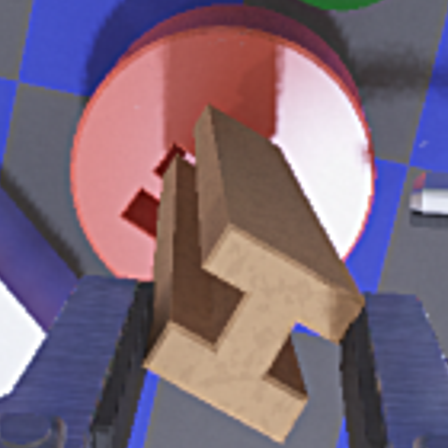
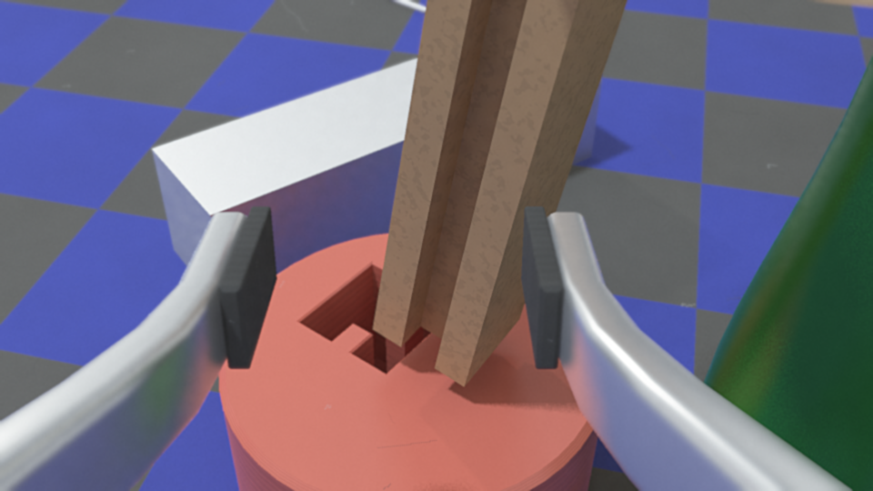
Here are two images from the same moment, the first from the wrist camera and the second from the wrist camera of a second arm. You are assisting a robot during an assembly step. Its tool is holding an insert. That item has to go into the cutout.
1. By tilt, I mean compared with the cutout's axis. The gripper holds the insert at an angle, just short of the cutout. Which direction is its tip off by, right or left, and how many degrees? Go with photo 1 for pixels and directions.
Left, 4 degrees

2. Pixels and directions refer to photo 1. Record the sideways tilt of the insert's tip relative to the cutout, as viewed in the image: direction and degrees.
Left, 4°

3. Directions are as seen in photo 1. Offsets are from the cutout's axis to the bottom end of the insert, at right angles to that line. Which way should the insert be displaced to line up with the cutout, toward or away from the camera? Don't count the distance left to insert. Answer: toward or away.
away

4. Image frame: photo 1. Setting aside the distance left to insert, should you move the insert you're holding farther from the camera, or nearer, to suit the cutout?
Farther

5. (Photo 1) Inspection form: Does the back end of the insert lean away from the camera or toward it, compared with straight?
The back end leans 9° toward the camera.

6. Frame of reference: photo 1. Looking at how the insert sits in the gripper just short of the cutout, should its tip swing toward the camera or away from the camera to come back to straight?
Its tip should swing 9° toward the camera.

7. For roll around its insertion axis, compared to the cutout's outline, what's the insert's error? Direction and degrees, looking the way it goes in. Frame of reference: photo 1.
Counterclockwise 4°

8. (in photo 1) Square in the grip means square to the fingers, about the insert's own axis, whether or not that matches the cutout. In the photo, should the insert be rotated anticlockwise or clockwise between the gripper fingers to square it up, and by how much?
It should be rotated 28° anticlockwise between the fingers.

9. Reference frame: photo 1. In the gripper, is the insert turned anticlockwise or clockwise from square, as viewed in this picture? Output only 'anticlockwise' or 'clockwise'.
clockwise

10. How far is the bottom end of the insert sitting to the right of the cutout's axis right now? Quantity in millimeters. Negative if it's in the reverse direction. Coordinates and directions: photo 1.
+6.0

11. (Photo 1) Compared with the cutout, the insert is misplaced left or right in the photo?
Right
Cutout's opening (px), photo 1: (185, 206)
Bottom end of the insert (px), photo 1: (222, 161)
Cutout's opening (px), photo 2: (378, 314)
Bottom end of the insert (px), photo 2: (447, 326)
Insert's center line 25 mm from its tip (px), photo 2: (470, 232)
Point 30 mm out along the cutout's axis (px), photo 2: (374, 192)
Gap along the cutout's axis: 6.3 mm
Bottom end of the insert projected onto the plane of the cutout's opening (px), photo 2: (446, 350)
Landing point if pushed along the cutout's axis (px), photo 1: (223, 152)
